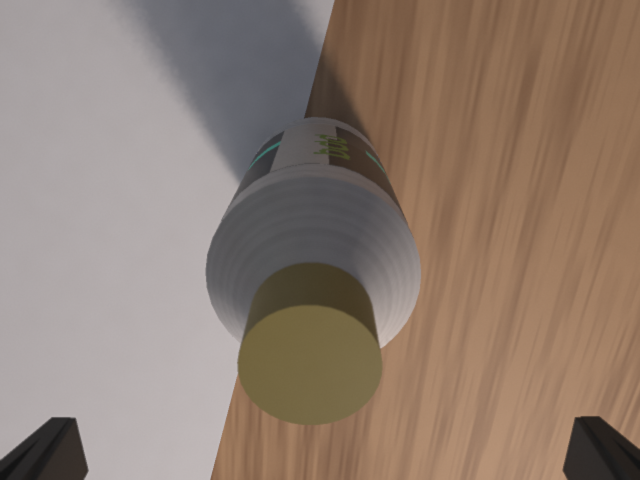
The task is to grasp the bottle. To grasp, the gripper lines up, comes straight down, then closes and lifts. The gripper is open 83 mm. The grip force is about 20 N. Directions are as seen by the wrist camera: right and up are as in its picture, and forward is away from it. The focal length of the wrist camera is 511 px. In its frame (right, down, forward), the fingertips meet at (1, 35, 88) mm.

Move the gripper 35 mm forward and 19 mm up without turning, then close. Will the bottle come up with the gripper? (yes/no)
yes

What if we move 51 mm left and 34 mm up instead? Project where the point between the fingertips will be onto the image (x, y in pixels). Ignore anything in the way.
(28, 247)

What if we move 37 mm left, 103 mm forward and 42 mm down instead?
(221, 448)

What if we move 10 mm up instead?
(324, 384)

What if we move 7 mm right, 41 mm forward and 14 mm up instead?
(349, 322)
